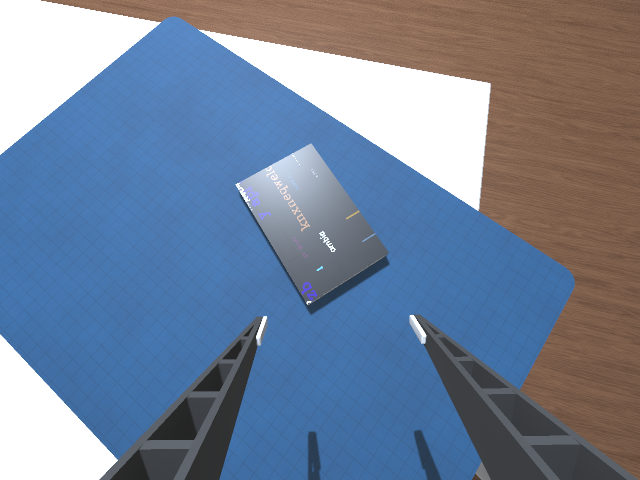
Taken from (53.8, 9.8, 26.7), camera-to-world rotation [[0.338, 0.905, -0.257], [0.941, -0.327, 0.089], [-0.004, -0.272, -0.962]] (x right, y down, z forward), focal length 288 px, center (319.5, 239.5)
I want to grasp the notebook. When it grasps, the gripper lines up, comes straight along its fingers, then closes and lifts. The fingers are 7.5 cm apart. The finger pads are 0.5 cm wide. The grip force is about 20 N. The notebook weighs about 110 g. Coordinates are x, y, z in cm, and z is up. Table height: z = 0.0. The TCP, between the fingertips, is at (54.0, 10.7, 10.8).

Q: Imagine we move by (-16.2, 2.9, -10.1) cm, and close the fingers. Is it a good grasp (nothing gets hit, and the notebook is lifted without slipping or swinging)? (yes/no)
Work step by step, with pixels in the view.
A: Open fingertips: (266, 155) and (339, 154)
Their height above the table: 0.8 cm
Way in: clear.
The fingers overlap it by 0.6 cm from their tips.
They meet a corner or a slope.
That's too steep for friction to hold.
Answer: no
